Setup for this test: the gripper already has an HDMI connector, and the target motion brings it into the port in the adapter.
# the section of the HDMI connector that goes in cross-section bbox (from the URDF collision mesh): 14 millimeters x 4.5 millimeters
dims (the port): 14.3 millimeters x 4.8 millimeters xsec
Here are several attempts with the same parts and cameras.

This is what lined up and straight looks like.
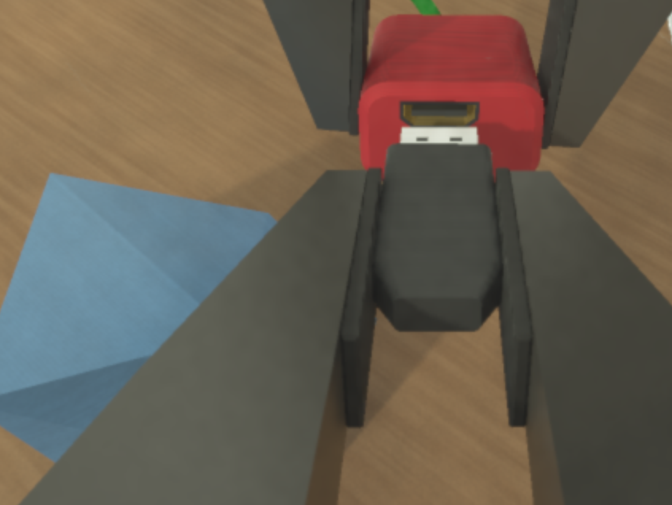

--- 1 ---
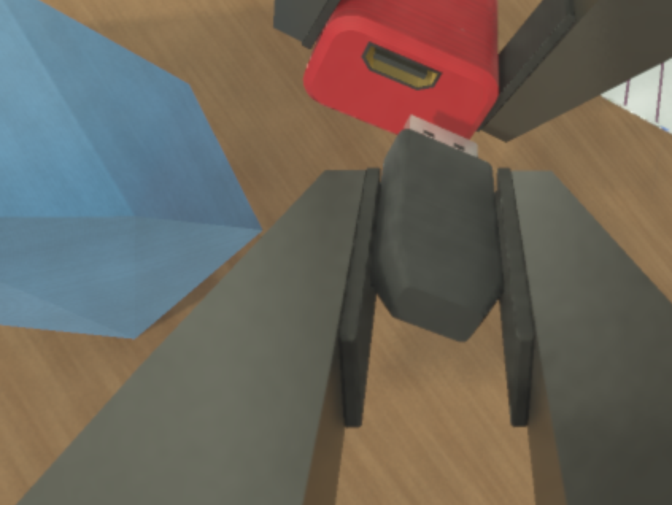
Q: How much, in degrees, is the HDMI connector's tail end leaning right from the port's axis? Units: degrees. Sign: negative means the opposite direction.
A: 2

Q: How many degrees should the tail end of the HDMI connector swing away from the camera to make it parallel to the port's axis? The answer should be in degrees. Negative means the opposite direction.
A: 9

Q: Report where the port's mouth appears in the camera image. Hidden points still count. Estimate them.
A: (399, 68)

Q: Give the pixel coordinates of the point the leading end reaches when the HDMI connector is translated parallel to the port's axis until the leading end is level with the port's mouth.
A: (442, 100)

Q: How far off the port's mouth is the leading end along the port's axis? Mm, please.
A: 12 mm

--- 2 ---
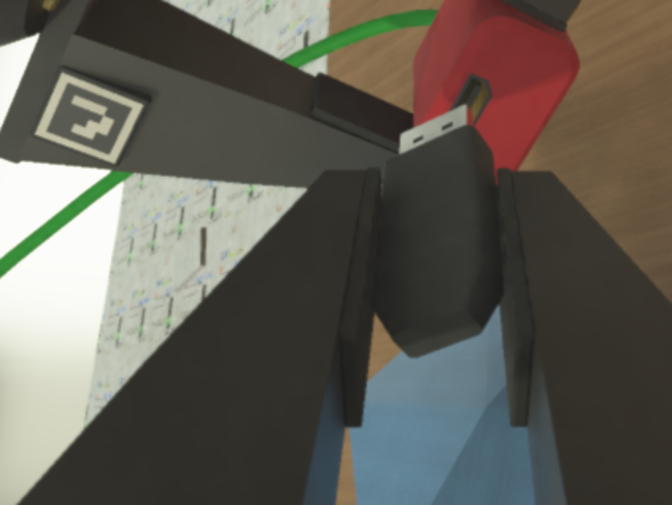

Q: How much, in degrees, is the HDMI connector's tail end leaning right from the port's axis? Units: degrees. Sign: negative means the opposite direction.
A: -3

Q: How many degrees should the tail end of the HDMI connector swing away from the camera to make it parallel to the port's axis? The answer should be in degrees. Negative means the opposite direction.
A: -6

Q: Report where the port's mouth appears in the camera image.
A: (466, 110)

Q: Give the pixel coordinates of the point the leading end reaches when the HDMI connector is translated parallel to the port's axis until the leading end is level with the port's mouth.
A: (436, 99)

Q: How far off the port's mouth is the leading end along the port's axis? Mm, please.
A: 11 mm

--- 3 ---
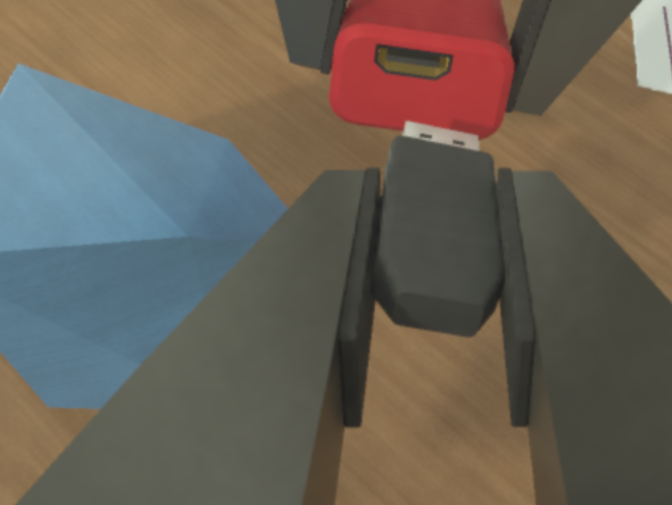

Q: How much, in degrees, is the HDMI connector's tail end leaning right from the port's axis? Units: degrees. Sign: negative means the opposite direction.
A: 0

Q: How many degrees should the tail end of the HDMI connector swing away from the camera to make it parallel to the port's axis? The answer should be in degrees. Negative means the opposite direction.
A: 0

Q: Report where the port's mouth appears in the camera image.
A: (412, 63)

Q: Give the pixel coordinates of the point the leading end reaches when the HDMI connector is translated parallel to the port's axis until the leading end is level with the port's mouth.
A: (439, 97)

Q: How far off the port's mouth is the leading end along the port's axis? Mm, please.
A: 16 mm

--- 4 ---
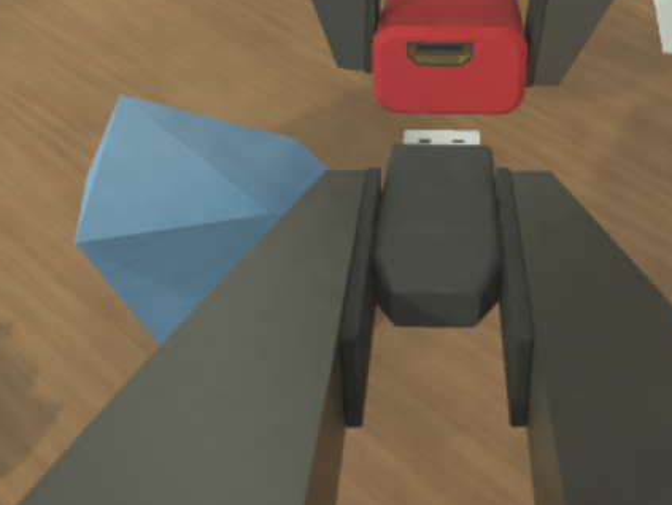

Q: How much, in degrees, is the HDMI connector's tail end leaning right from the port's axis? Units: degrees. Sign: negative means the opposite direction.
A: 0

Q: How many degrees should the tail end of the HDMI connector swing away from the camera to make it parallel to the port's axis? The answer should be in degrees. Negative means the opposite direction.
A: 2

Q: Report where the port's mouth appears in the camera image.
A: (439, 54)

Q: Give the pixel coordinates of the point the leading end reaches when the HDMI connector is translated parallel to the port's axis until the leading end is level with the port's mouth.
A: (445, 51)

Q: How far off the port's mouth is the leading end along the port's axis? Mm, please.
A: 40 mm

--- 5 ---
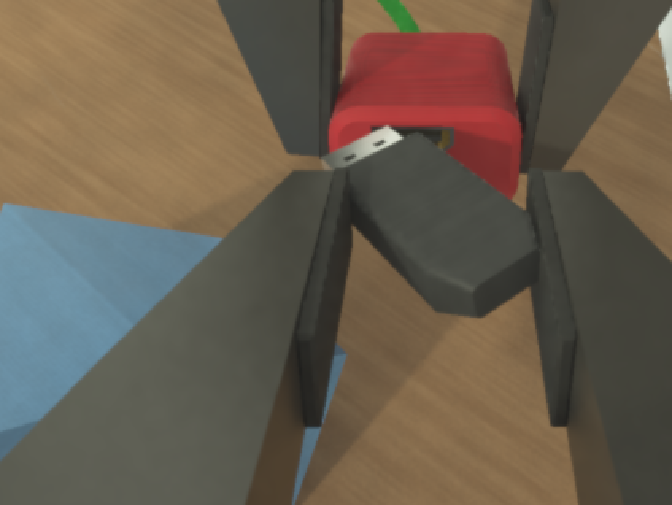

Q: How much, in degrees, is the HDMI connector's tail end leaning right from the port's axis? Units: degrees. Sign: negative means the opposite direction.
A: 33

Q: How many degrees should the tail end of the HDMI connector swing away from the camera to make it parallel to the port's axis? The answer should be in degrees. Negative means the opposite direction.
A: 9

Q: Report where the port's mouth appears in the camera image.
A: (412, 141)

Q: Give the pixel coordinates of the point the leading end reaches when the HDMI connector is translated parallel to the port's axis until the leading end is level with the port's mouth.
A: (359, 137)

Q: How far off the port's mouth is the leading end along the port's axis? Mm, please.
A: 5 mm
